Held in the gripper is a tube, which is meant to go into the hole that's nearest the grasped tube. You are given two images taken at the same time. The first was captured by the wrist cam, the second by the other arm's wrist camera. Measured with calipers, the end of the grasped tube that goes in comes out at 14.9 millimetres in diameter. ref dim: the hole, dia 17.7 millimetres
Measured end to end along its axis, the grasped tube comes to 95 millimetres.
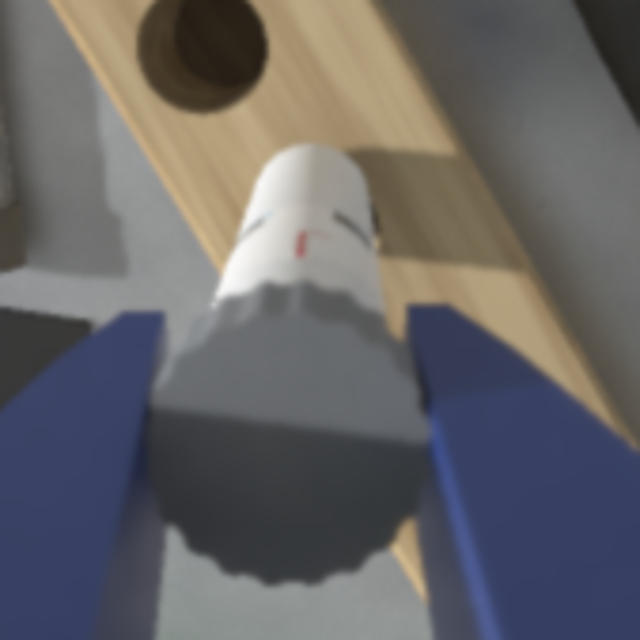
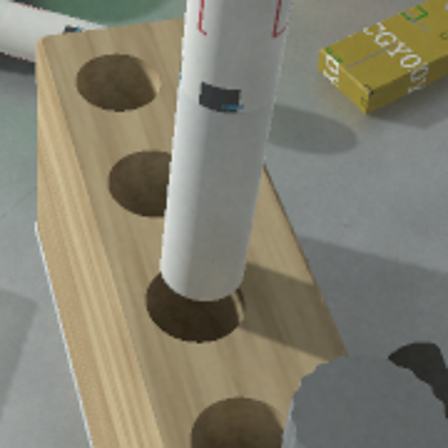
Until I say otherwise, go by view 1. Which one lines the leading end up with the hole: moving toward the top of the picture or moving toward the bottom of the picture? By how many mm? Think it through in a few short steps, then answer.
Leading end at (311, 198), hole at (315, 234)
Gap along the axis ≈ 2.2 mm
Pushed straight in, it lands at (312, 195)
Its miss has a component of 39.1 px toward the top of the picture
Scale that way ≈ 7.23 px/mm
Offset = 39.1 / 7.23 = 5.4 mm
Final answer: 5.4 mm down

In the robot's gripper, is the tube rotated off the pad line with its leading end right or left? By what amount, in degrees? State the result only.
2° right
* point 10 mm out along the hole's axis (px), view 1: (314, 250)
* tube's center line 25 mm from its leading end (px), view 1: (308, 235)
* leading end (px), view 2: (201, 271)
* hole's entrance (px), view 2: (195, 302)
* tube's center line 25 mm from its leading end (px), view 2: (214, 176)
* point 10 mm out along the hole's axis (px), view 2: (199, 266)
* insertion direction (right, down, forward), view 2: [-0.01, 0.70, 0.72]
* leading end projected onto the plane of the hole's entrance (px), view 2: (200, 278)

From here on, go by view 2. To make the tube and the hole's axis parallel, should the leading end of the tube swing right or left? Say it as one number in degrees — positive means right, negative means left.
0
